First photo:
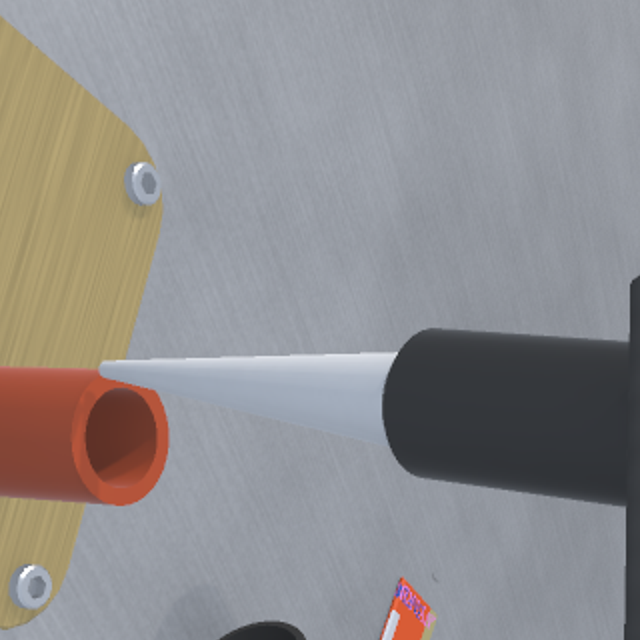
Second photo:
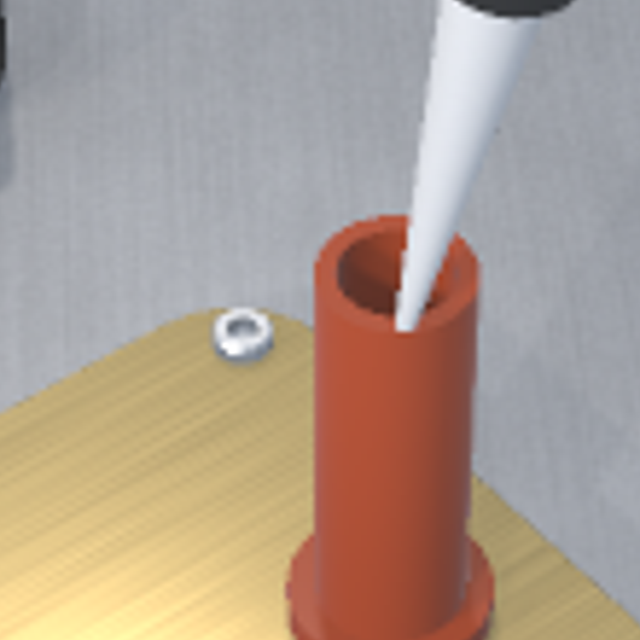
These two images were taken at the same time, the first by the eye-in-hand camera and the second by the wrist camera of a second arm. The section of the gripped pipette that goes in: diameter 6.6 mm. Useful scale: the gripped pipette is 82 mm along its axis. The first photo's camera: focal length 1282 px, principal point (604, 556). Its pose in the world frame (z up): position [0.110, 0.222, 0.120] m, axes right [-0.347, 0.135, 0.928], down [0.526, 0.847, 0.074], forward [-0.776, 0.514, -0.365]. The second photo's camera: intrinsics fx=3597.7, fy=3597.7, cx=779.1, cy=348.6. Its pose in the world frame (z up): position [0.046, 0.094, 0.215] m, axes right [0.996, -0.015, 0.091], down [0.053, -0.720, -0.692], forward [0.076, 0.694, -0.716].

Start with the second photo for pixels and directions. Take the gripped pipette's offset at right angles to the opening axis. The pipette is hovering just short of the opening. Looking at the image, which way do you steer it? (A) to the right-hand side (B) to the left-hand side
B
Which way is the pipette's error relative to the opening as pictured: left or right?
Right
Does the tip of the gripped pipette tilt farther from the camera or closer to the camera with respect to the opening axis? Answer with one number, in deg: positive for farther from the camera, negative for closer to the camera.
+1.5
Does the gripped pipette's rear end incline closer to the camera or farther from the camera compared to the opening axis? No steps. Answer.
Closer
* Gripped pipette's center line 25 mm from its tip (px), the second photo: (481, 44)
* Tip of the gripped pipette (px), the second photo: (405, 324)
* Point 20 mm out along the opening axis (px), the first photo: (334, 448)
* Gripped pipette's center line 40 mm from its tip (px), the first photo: (539, 415)
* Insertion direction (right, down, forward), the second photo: [-0.09, 0.69, 0.72]
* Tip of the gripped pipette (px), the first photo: (106, 369)
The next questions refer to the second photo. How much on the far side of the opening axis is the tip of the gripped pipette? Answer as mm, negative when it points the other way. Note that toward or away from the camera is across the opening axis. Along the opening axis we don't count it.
-6.4
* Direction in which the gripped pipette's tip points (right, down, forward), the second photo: [-0.25, 0.66, 0.71]
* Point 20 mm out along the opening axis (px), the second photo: (402, 44)
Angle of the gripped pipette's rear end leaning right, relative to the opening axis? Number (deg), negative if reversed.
+9.4
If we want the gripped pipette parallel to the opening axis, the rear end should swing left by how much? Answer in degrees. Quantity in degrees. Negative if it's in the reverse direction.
+9.4
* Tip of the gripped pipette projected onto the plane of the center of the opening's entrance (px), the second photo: (405, 343)
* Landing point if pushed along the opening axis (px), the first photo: (88, 368)
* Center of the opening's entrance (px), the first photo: (122, 438)
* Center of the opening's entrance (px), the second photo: (397, 273)
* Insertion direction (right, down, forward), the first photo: [-0.93, -0.07, 0.37]
